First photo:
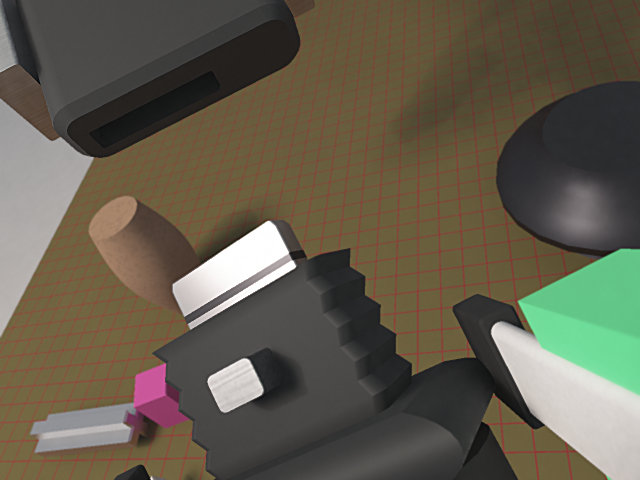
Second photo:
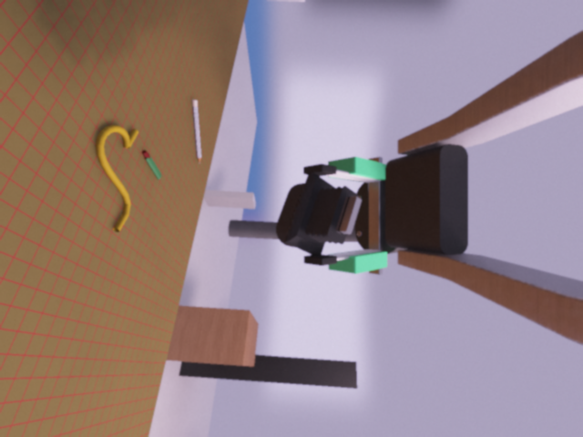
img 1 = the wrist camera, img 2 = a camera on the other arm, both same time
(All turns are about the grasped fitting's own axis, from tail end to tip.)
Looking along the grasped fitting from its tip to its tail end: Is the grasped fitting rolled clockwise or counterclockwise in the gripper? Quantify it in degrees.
clockwise, 23°

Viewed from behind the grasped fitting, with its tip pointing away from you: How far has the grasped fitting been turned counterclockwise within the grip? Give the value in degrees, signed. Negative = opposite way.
+23

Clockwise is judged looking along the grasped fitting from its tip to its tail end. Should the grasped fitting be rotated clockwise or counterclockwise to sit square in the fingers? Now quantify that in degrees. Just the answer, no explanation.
counterclockwise, 23°
